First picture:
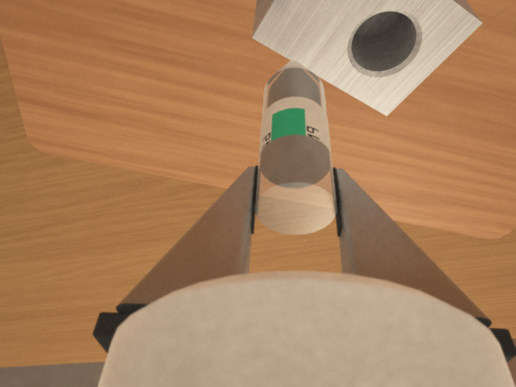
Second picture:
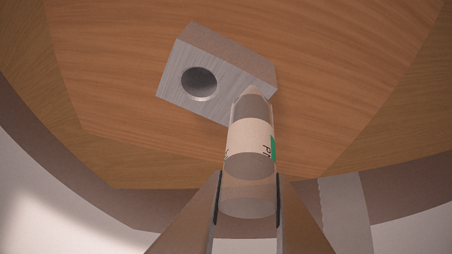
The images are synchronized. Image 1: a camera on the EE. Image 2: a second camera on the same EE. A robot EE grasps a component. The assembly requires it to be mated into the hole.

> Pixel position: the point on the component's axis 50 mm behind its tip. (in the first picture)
(294, 140)
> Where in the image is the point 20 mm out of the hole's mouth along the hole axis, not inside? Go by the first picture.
(392, 69)
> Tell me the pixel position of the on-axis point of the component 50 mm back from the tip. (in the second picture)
(250, 148)
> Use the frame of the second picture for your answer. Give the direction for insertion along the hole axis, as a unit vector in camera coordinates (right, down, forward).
[0.11, -0.73, 0.67]
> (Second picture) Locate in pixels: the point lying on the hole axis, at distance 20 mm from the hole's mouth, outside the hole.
(192, 101)
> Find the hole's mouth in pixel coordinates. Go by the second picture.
(198, 84)
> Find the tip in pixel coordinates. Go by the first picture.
(293, 66)
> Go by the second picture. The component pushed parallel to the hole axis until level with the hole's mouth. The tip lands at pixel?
(252, 79)
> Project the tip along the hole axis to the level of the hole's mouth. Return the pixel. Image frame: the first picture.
(293, 54)
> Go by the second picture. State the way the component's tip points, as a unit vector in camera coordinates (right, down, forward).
[0.11, -0.73, 0.67]
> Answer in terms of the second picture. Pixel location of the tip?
(252, 88)
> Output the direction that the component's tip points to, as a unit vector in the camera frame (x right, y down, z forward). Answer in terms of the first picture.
[0.05, -0.74, 0.67]
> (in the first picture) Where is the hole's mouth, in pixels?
(384, 45)
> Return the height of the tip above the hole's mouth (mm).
11 mm
